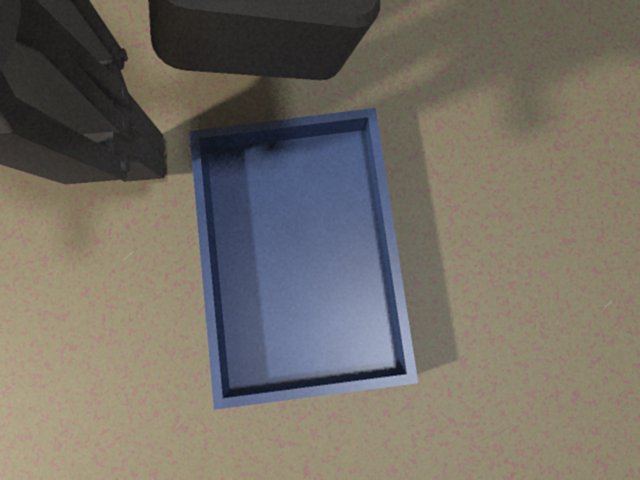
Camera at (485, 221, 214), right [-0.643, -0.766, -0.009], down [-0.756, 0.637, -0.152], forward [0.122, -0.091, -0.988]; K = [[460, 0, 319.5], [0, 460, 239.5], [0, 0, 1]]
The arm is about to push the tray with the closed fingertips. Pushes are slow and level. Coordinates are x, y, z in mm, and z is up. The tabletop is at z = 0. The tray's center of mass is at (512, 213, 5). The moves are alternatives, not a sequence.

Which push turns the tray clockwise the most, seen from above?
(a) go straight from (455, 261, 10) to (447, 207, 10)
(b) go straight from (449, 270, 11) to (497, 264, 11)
(b)

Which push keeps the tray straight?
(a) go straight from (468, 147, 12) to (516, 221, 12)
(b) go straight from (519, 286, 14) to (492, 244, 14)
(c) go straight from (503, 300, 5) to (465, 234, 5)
(a)
